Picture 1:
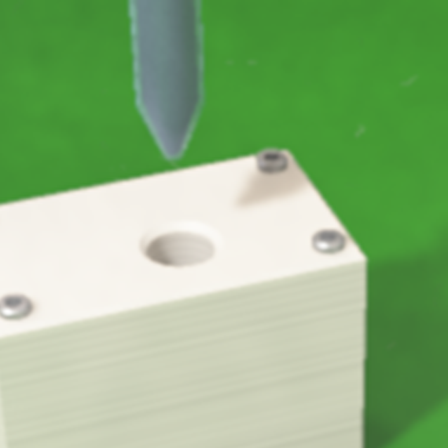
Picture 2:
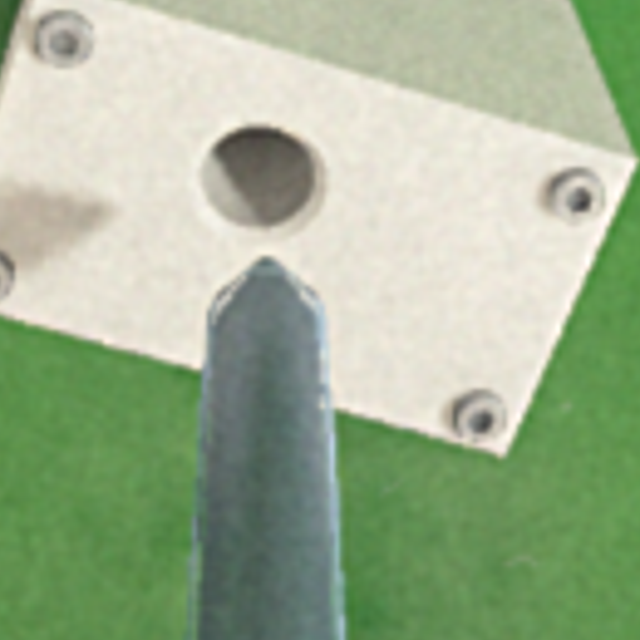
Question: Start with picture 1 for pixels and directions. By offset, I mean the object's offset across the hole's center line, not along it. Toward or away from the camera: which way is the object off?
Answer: Toward the camera
